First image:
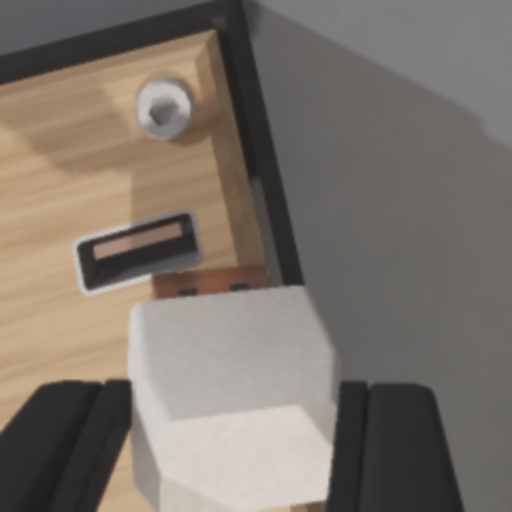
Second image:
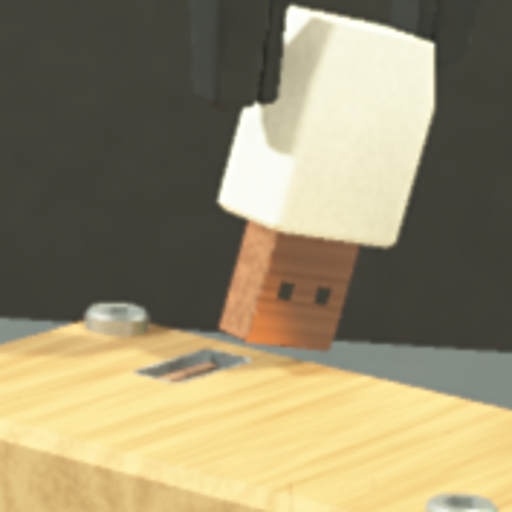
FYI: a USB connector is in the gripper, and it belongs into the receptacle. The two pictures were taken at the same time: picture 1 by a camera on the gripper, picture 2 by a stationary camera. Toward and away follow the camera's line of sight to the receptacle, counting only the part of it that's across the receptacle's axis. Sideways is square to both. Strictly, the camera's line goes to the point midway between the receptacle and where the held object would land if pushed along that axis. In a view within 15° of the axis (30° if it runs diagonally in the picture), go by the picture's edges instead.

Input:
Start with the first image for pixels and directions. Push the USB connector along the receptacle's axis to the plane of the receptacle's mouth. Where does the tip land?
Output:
(209, 281)
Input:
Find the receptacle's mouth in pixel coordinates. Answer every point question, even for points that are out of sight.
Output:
(138, 251)
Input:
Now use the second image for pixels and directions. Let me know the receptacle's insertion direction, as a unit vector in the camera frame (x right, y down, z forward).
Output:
[-0.07, 0.94, 0.33]
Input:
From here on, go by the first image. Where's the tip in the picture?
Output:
(207, 289)
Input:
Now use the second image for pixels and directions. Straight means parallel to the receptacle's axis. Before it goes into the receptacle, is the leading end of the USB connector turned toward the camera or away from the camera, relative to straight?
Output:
toward
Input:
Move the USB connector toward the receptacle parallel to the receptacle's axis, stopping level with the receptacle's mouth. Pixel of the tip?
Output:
(273, 364)
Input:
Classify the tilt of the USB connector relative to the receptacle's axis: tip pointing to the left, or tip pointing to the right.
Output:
left
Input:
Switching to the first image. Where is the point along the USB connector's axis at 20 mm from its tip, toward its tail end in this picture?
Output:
(230, 382)
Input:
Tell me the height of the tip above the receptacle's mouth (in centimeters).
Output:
0.2
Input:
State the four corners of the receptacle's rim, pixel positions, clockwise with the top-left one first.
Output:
(75, 243), (190, 211), (200, 259), (85, 292)
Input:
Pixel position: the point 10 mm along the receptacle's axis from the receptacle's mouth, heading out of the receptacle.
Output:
(122, 283)
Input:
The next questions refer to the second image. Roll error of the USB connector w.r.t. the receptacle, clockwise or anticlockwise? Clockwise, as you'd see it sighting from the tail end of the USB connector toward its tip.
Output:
clockwise
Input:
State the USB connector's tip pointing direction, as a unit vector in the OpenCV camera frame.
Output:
[-0.27, 0.93, 0.24]
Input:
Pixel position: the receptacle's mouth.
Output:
(192, 366)
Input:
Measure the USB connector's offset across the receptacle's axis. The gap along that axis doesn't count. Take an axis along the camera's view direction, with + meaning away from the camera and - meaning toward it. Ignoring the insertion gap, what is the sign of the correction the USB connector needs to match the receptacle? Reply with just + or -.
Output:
-
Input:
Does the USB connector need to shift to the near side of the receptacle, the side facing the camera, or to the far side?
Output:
near
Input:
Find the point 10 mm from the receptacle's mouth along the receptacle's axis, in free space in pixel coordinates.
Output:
(198, 269)
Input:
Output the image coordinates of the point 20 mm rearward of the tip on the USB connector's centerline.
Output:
(327, 150)
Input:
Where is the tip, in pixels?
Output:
(274, 341)
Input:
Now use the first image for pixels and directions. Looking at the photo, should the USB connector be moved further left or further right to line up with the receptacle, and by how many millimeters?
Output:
Further left, 9 mm
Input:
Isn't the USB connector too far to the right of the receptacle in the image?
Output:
Yes
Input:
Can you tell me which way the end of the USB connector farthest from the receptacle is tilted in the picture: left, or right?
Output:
Right
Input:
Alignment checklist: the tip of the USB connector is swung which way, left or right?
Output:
left
